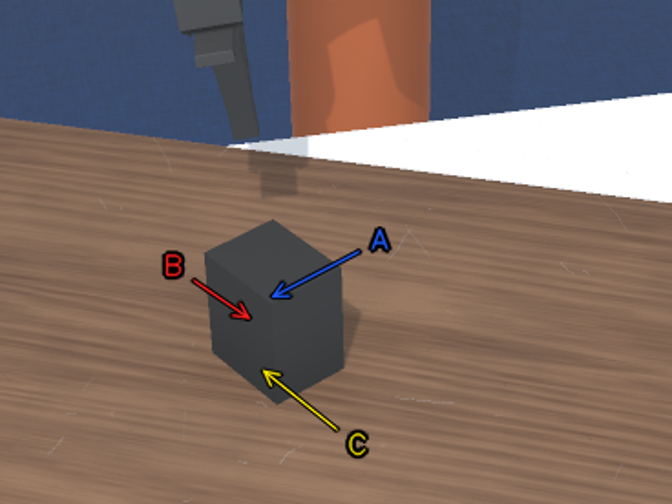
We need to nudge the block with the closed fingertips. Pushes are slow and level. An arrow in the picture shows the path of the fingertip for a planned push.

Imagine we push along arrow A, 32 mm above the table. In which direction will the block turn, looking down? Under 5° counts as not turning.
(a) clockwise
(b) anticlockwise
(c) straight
b
